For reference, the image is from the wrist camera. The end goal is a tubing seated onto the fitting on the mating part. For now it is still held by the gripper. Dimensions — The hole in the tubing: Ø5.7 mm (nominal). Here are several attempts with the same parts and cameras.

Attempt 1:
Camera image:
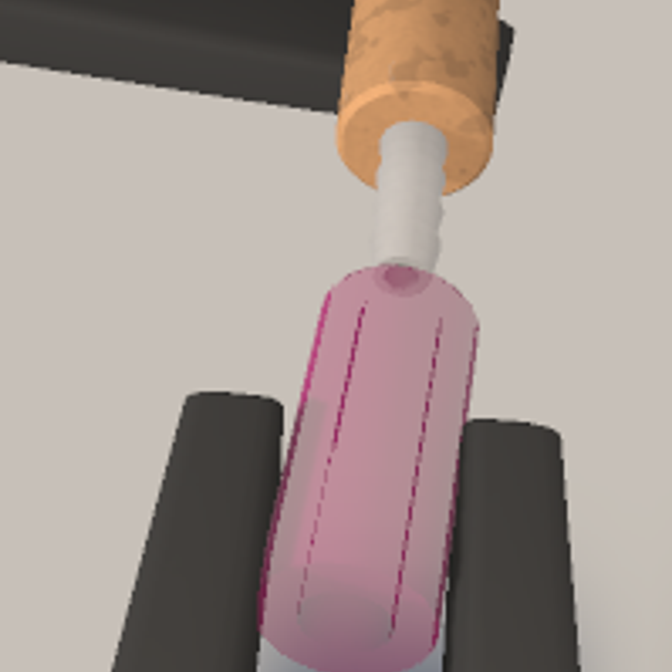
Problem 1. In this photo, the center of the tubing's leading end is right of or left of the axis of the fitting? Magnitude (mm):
right, 0.1 mm
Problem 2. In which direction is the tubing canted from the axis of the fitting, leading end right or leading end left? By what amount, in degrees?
right, 4 degrees
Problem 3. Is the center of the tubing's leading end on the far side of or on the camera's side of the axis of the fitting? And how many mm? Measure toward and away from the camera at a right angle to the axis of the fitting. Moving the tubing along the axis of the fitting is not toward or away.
camera's side, 1.2 mm
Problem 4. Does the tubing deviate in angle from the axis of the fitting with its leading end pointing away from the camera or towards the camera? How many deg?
away, 5 degrees
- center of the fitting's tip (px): [402, 276]

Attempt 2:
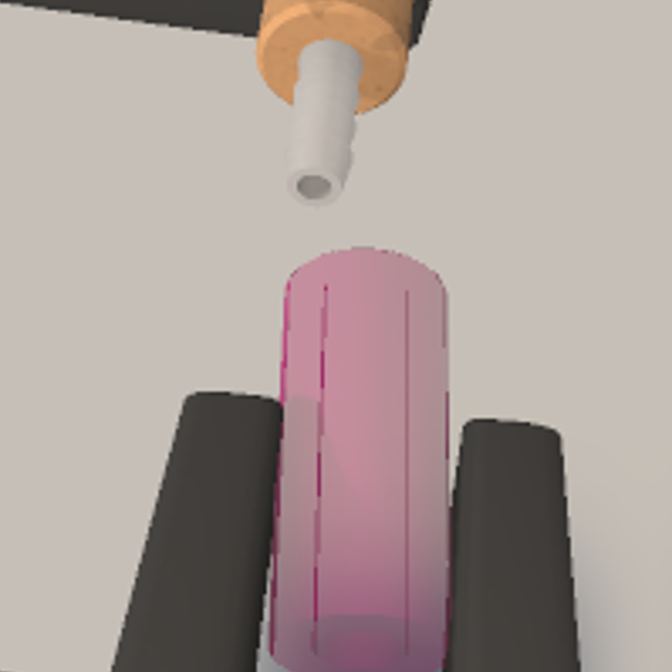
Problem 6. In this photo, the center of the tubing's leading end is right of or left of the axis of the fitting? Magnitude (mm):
right, 4.5 mm
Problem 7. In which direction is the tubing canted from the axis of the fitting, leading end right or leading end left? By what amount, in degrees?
left, 3 degrees
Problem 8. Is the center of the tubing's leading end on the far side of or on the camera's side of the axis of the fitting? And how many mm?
camera's side, 3.9 mm
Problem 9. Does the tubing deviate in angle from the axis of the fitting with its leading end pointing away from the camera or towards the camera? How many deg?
towards, 7 degrees
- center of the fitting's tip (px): [314, 187]

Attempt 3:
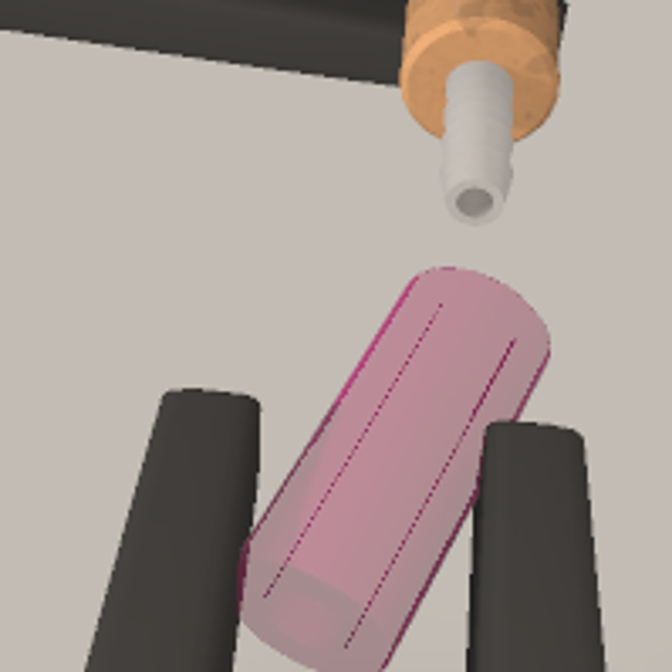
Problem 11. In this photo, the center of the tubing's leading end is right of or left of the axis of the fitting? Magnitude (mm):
right, 0.4 mm
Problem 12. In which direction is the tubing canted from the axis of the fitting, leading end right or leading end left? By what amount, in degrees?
right, 21 degrees
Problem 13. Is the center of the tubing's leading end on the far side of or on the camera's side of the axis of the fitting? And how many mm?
far side, 4.3 mm
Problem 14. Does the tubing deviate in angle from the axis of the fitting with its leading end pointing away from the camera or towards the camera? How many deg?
towards, 6 degrees
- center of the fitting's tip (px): [475, 202]

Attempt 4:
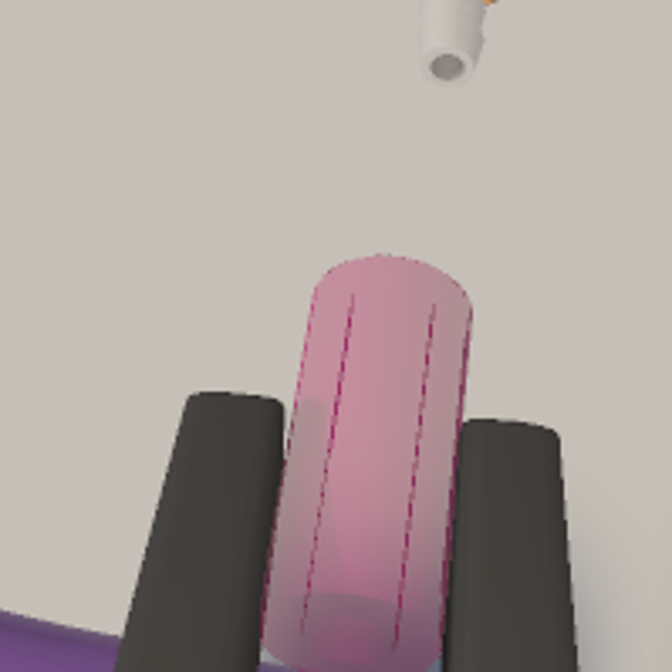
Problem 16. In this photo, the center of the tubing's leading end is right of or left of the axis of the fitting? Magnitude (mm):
left, 2.5 mm
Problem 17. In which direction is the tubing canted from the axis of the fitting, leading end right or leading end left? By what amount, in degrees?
right, 2 degrees
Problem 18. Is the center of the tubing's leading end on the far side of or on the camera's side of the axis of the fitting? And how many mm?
far side, 2.9 mm
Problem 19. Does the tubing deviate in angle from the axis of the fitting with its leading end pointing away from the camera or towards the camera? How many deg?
towards, 1 degree
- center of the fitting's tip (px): [447, 67]

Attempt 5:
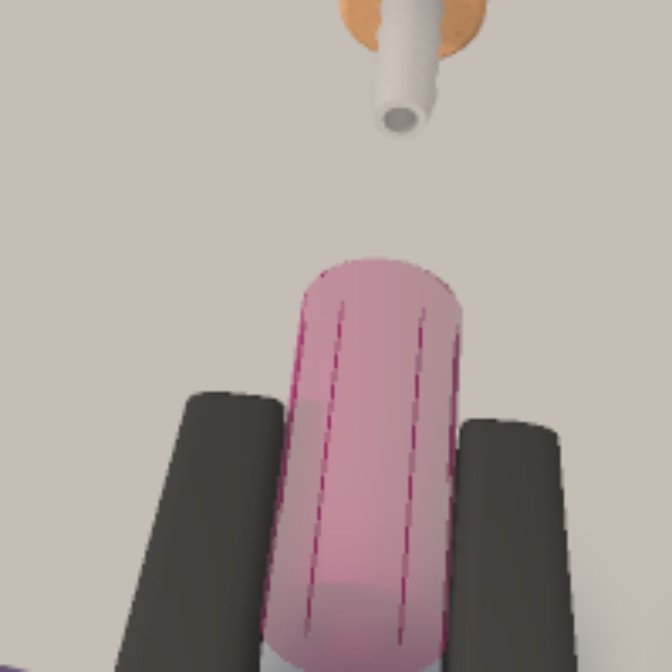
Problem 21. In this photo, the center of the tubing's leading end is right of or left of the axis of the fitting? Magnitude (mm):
0.0 mm
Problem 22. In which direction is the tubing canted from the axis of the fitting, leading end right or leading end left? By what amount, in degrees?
0 degrees
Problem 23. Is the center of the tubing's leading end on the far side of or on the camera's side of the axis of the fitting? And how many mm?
far side, 0.2 mm
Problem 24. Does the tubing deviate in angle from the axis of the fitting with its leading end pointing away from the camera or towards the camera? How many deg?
0 degrees
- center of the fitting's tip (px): [400, 120]

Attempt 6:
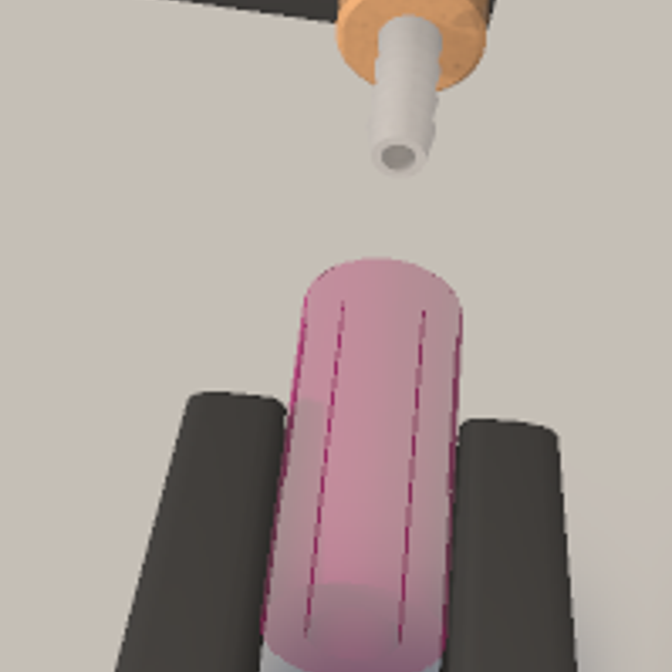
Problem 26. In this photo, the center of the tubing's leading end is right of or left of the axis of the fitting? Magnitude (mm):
0.0 mm
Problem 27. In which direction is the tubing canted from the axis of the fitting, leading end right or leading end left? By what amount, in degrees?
0 degrees
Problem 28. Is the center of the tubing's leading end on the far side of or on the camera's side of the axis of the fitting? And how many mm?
0.0 mm
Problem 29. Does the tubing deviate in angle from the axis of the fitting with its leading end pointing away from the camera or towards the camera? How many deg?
0 degrees
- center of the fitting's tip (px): [398, 157]

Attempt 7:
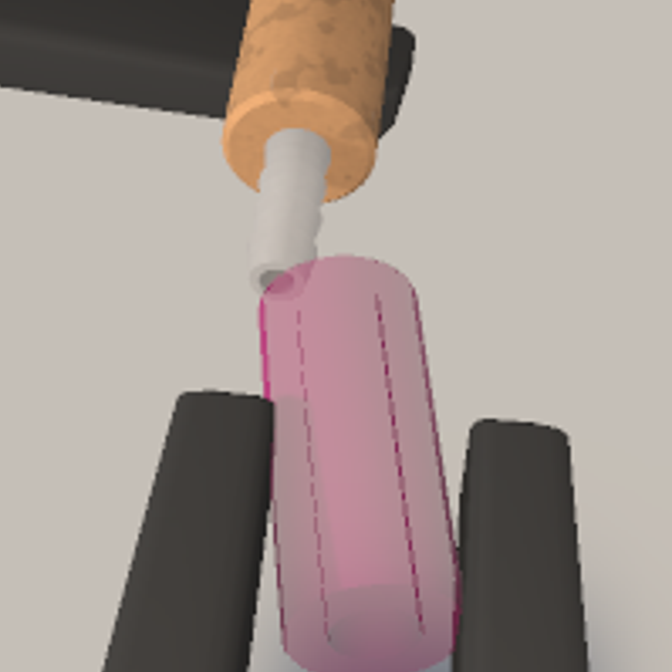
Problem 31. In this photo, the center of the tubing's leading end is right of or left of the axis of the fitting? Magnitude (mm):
right, 4.5 mm
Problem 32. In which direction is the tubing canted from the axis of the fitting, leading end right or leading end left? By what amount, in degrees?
left, 10 degrees
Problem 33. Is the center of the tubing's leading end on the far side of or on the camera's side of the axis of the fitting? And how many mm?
camera's side, 5.1 mm
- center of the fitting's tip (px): [277, 282]

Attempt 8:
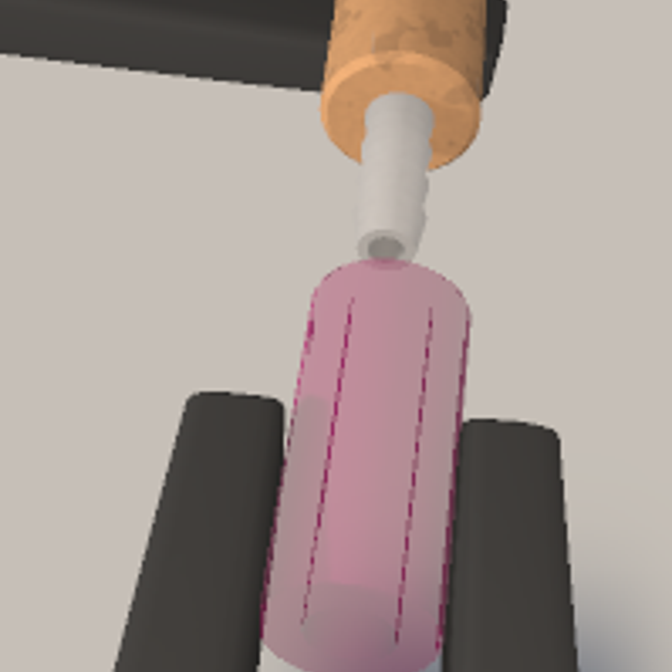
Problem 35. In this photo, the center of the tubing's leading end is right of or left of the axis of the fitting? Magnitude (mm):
right, 0.7 mm
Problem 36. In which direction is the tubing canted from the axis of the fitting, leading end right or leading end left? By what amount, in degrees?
right, 2 degrees
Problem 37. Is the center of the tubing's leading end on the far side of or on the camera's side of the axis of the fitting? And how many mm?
far side, 1.0 mm
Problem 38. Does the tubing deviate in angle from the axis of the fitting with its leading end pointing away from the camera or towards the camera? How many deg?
0 degrees
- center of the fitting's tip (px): [386, 250]
